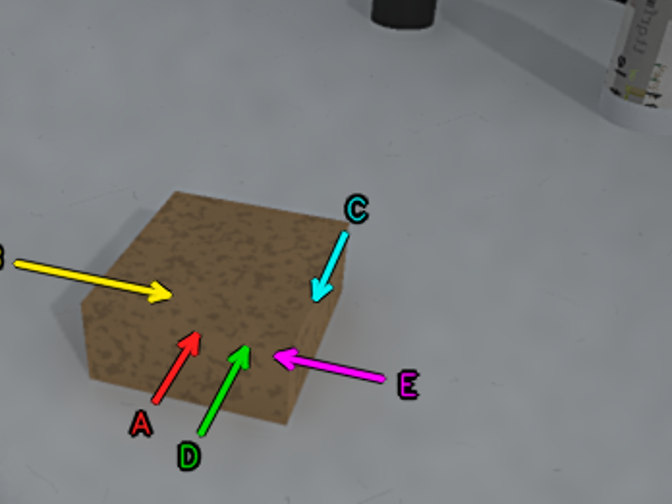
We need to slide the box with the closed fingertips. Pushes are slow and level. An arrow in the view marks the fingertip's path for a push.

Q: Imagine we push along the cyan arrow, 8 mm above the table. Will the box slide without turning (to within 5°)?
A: No
